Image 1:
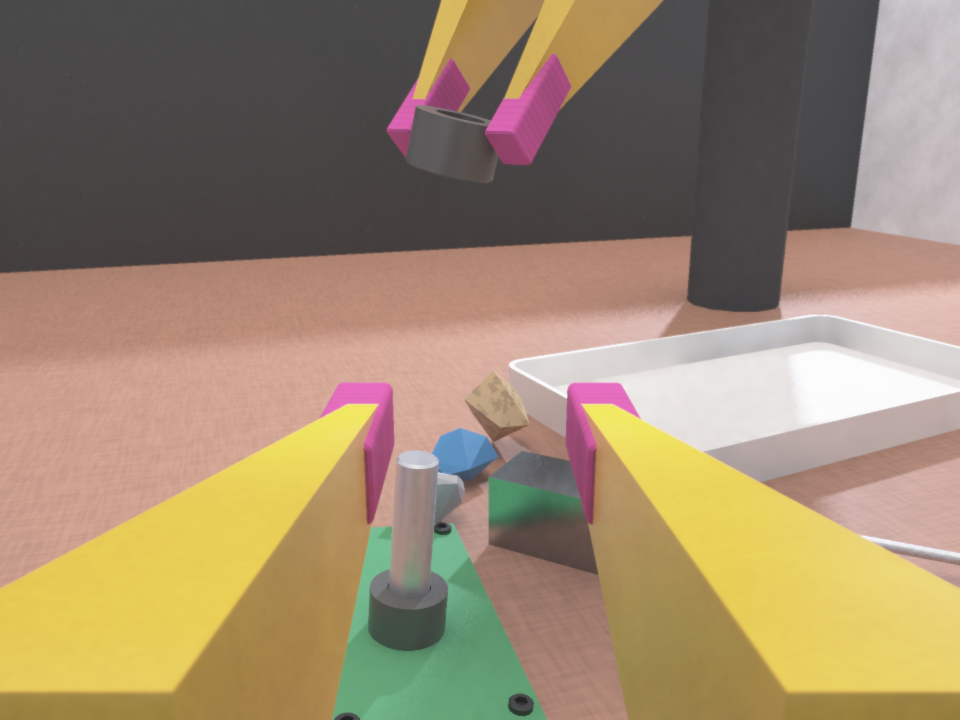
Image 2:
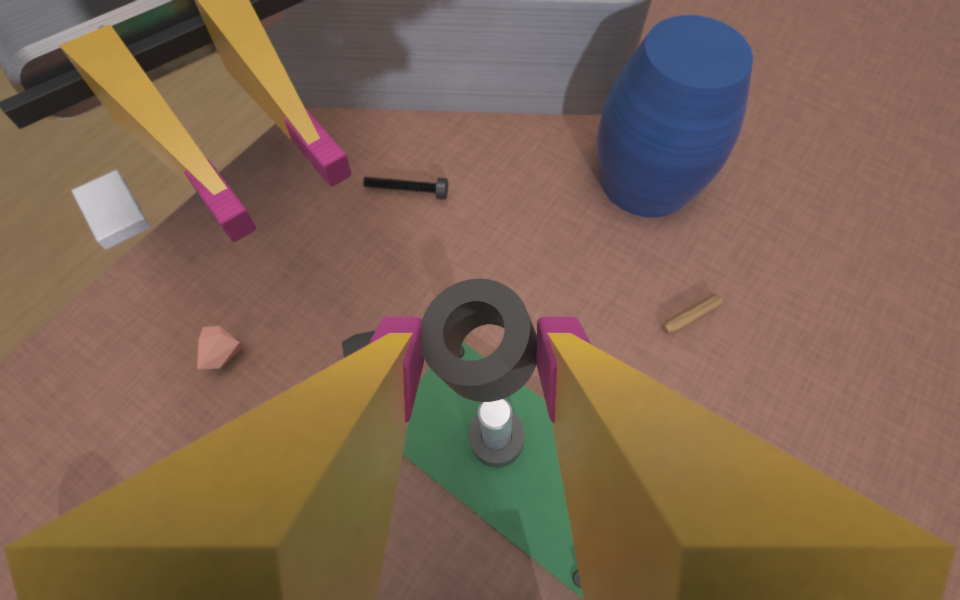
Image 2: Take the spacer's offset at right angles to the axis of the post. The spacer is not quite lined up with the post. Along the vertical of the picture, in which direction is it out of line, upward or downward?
Downward
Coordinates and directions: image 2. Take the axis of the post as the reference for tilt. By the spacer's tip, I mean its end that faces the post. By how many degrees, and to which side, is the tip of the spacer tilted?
11° to the right
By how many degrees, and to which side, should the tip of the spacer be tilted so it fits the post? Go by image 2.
11° to the left
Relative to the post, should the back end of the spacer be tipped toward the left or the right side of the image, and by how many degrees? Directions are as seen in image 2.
Toward the right side, 11 degrees
